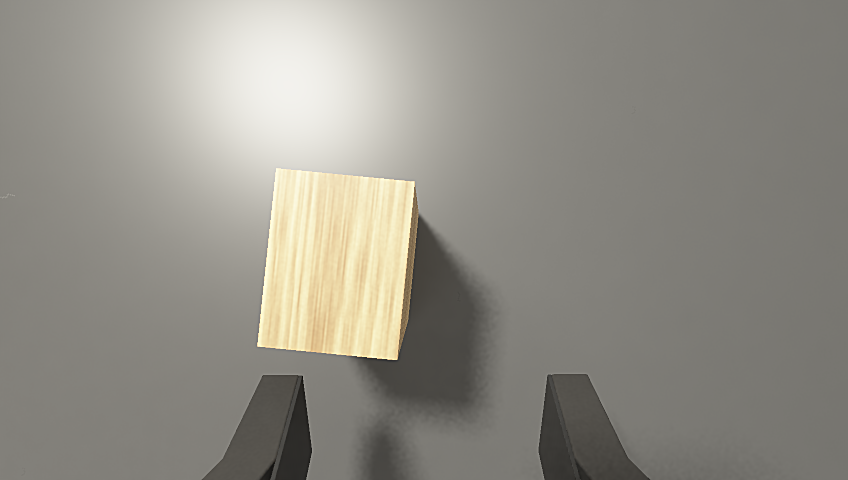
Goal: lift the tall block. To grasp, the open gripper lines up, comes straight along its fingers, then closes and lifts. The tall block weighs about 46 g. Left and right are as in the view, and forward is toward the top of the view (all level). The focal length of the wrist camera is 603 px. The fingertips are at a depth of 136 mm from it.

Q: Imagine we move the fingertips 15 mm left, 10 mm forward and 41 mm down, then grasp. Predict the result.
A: It's held firmly, and lifts cleanly.

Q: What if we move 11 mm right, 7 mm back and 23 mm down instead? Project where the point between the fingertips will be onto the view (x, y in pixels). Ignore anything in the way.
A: [467, 417]

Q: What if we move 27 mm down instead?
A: [425, 388]

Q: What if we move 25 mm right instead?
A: [534, 414]

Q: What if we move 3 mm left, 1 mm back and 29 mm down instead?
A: [413, 390]
